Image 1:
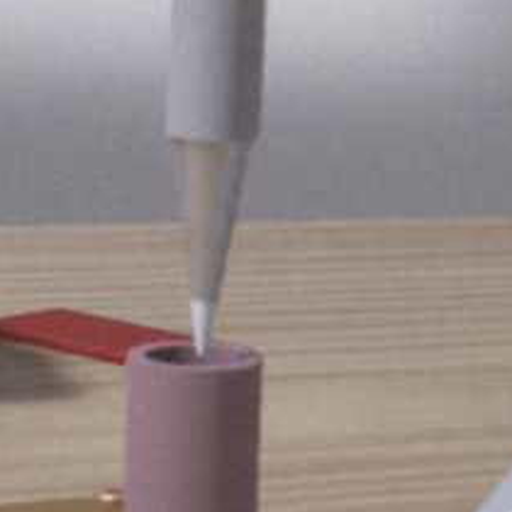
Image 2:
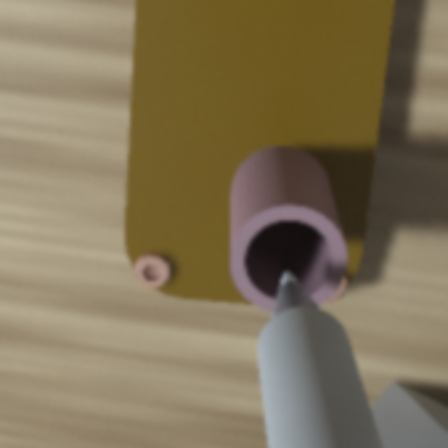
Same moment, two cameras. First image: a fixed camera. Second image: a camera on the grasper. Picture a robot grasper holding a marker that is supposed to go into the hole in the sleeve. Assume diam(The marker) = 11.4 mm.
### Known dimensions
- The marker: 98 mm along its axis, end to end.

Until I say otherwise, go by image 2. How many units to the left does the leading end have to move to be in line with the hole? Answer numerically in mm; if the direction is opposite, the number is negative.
0
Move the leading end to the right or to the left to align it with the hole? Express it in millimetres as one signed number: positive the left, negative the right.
0
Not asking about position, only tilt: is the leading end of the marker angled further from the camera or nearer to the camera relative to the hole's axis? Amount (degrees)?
1 degree further
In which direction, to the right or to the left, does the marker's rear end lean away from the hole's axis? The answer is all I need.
right
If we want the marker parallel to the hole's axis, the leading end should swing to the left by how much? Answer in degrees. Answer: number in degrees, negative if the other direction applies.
-2
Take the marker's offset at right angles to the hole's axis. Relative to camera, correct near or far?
Near
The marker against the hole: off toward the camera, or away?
away
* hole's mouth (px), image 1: (194, 355)
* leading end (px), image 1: (202, 353)
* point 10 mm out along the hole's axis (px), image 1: (197, 275)
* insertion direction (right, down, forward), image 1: [-0.03, 0.98, 0.22]
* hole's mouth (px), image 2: (288, 261)
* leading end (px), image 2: (287, 275)
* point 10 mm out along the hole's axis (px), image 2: (291, 286)
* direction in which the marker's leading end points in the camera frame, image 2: [0.07, -0.33, 0.94]
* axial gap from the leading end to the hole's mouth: 1 mm
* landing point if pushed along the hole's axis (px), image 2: (287, 274)
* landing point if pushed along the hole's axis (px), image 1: (202, 358)
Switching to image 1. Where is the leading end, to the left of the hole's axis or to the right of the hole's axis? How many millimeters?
1 mm right
